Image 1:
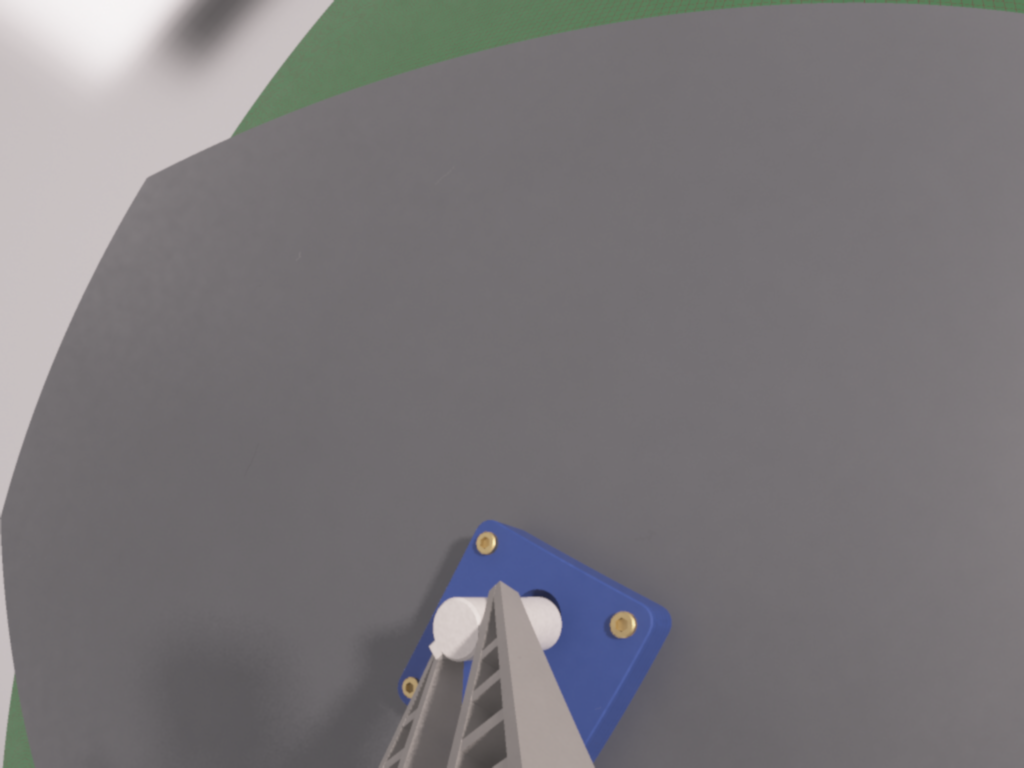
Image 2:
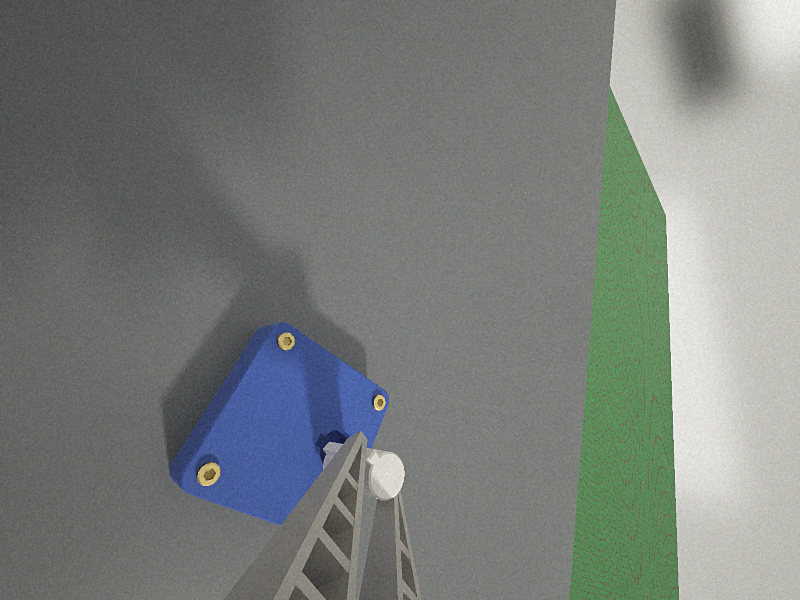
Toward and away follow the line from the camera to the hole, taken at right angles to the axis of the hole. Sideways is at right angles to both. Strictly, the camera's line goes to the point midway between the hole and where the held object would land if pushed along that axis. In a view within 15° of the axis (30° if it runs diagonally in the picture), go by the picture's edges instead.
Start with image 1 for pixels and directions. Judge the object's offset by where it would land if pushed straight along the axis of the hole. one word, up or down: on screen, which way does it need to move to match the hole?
up
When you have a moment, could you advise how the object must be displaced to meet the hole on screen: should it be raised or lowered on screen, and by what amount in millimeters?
Raised, 1.5 mm
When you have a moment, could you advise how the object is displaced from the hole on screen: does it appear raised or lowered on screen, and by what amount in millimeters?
Lowered, 1.5 mm
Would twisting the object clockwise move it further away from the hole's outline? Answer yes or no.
Yes
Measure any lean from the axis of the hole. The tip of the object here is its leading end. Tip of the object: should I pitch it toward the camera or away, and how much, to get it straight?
Away, 3°
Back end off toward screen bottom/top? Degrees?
Toward screen bottom, 5°
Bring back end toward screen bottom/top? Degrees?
Toward screen top, 5°
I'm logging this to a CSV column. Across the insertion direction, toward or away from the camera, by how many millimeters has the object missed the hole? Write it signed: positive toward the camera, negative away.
3.4
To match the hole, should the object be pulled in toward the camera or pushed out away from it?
Pushed out
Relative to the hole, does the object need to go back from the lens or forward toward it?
Back from the lens, 3.4 mm.
